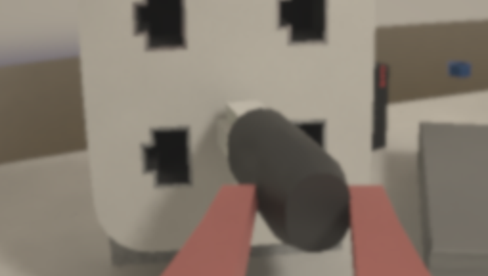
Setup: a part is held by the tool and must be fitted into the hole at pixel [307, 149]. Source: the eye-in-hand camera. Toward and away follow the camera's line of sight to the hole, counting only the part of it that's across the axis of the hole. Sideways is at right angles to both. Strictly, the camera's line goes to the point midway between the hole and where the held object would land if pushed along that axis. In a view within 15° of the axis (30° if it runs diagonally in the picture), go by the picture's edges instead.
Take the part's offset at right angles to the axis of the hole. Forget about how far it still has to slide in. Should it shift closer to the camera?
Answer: No
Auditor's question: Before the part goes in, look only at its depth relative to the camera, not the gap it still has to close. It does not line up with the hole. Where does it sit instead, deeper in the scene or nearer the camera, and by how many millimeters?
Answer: Nearer the camera, 10.7 mm
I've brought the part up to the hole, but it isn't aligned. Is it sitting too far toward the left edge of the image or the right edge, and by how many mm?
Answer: The left edge, 10.7 mm
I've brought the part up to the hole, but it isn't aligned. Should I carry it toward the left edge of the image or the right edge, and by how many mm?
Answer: The right edge, 10.7 mm
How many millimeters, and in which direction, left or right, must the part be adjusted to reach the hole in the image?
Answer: 10.7 mm, right
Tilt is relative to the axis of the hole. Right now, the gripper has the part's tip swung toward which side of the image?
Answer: Left
